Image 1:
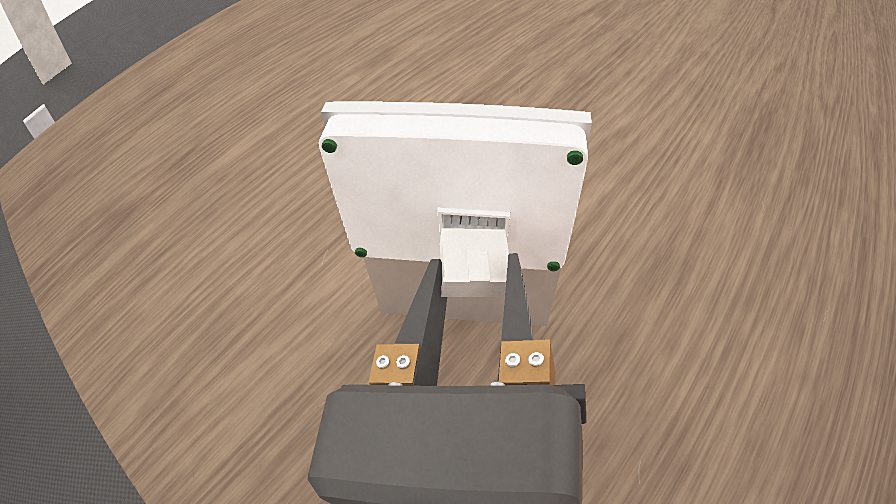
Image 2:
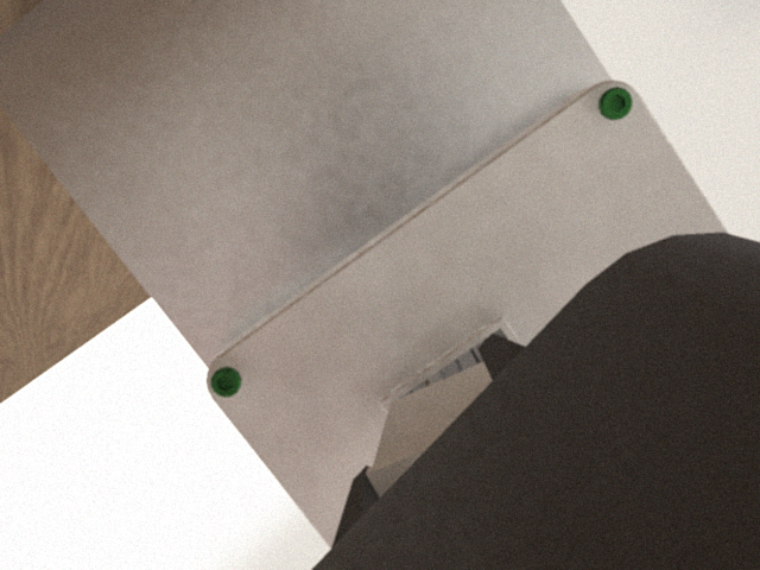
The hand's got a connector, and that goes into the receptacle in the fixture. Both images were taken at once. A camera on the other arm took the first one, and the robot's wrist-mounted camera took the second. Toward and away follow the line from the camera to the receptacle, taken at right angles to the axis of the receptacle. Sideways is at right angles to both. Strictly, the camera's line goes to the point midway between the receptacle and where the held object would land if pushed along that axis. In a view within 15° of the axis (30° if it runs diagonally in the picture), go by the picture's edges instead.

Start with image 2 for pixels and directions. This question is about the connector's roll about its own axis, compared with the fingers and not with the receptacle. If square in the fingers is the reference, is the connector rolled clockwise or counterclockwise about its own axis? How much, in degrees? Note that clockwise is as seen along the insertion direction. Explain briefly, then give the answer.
Across its leading end, its midline runs from (403, 423) to (527, 370)
Square in the fingers, that would run from (417, 441) to (512, 351)
So it's rolled about 21° clockwise
Final answer: Clockwise, 21°
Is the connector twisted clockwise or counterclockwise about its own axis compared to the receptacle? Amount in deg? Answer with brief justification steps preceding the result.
Across its leading end, its midline runs from (403, 423) to (527, 370)
Matched to the receptacle, that would run from (408, 430) to (522, 362)
So it's rolled about 8° clockwise
Final answer: Clockwise, 8°
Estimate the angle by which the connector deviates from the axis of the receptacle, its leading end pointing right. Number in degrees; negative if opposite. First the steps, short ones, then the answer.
Leading end at (463, 397)
10 mm back along its center line: (462, 419)
If it were straight, that would be at (470, 414)
The difference has a component of 8.8 px left
At about 5.25 px/mm, that's 8.8 / 5.25 = 1.7 mm
Its back end leans asin(1.7 / 10) = 10° that way, so its leading end points right
Final answer: 10
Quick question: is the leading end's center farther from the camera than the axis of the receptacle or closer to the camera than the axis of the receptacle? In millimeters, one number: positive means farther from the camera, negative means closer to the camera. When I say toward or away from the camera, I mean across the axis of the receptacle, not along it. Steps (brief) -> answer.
Image 2: leading end at (463, 397), receptacle at (460, 387)
Image 1: leading end at (472, 236), receptacle at (473, 224)
Let g be the gap along the axis, d the offset away from image 2's camera, and s the offset to the right in image 2
s ≈ 0.0 mm
In image 2 it looks 2.1 mm out along the axis: 0.32 g + 0.95 d = 2.1
In image 1 it looks 5.3 mm out along the axis: 0.77 g - 0.63 d - 0.11 s = 5.3
Solving: g = 6.8 mm, d = -0.1 mm
Final answer: -0.1
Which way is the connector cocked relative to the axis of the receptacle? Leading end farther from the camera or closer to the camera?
Closer
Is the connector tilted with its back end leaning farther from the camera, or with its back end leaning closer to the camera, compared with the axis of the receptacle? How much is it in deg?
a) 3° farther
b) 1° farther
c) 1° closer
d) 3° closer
a
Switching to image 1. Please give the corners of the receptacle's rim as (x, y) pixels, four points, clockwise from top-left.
(441, 214), (505, 218), (504, 234), (442, 230)
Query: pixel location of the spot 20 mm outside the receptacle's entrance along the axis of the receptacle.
(469, 259)
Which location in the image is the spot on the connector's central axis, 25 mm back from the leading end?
(476, 282)
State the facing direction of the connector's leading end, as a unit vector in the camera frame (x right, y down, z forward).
[-0.07, -0.79, 0.61]
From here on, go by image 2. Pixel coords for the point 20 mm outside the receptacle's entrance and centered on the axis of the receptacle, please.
(472, 420)
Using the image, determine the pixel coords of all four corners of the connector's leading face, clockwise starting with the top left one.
(391, 401), (515, 347), (539, 393), (415, 444)
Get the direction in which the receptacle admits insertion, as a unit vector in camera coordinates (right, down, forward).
[0.00, -0.16, 0.99]
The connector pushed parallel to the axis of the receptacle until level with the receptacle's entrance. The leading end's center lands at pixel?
(460, 387)
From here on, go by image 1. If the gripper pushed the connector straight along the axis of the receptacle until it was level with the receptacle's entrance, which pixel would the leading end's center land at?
(473, 224)
